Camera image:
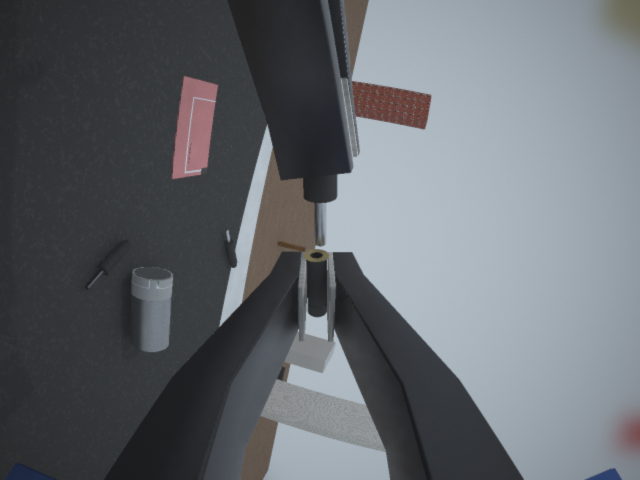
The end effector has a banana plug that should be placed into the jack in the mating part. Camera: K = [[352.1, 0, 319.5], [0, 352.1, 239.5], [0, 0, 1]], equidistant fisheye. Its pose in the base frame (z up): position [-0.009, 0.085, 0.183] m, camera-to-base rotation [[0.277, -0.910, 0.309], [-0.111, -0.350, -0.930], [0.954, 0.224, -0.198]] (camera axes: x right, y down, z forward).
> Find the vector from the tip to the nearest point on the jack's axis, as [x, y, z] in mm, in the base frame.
[-4.2, 3.8, 0.3]
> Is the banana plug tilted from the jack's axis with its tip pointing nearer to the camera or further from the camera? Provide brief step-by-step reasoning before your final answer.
If it were straight, the banana plug would be seen about 62° from end-on
It's seen about 59° from end-on
Its tail end leans 62 - 59 = 3° nearer to the camera, so its tip points further from the camera
=> Further
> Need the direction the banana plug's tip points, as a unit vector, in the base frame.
[-0.64, -0.77, 0.10]
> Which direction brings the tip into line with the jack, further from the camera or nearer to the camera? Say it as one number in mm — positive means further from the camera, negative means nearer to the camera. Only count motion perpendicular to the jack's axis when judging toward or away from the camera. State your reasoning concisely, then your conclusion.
Tip at [320, 244], jack at [316, 255]
Gap along the axis ≈ 1.0 mm
Pushed straight in, it lands at [320, 247]
Its miss has a component of 8.0 px further from the camera
Scale that way ≈ 1.44 px/mm
Offset = 8.0 / 1.44 = 5.6 mm
=> -5.6
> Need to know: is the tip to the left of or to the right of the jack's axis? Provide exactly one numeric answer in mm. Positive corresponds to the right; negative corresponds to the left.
1.4
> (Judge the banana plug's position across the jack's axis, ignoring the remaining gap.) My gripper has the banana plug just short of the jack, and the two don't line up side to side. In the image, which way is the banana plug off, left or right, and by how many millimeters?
Right, 1.4 mm
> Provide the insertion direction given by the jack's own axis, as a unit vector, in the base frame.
[-0.66, -0.74, 0.12]
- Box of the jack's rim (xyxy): [310, 252, 322, 258]
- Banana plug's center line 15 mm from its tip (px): [320, 204]
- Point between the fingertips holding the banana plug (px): [324, 164]
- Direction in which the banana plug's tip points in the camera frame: [0.00, 0.87, 0.50]
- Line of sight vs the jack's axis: 60°
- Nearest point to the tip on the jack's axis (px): [316, 252]
